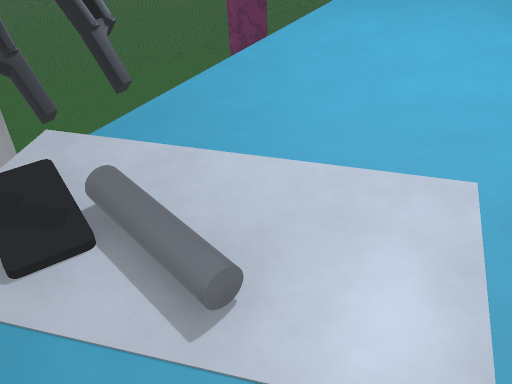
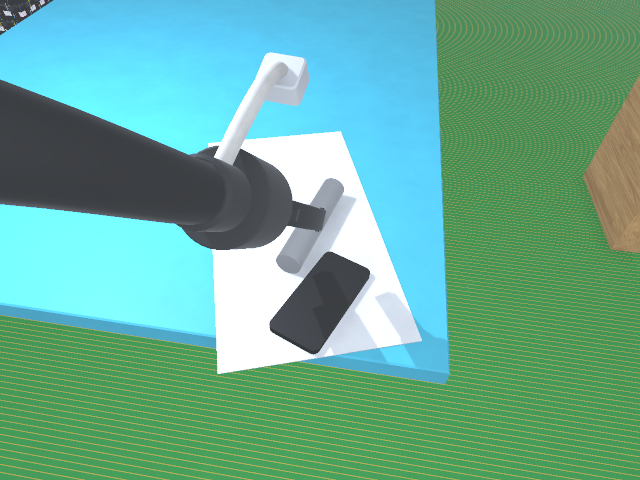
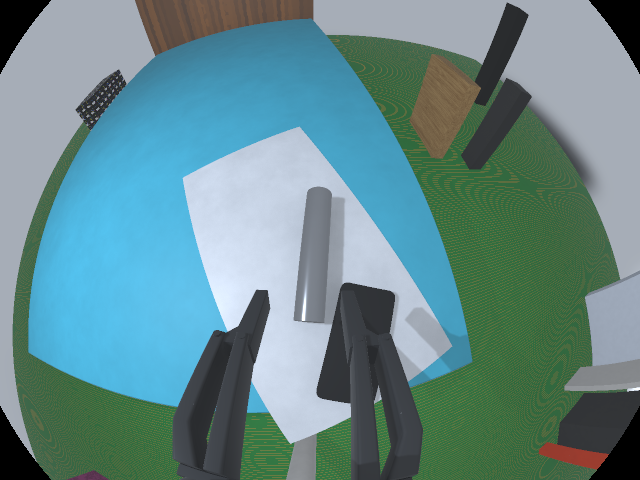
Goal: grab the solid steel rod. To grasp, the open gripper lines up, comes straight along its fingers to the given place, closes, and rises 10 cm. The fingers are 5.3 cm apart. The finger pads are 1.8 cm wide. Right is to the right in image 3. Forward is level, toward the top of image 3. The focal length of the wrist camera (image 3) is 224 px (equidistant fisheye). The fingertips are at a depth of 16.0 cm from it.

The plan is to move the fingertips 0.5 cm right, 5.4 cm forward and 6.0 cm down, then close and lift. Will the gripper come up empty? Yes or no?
Yes

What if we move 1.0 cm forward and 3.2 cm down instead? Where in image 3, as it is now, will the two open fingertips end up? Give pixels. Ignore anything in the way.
[277, 293] and [336, 294]

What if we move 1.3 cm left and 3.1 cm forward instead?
[256, 260] and [323, 261]

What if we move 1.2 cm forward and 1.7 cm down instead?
[274, 289] and [338, 289]

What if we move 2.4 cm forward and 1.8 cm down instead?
[275, 275] and [337, 275]

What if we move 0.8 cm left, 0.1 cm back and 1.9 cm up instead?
[251, 296] and [330, 298]

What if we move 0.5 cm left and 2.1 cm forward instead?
[265, 272] and [334, 272]

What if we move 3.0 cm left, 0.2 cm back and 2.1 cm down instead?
[240, 304] and [301, 306]
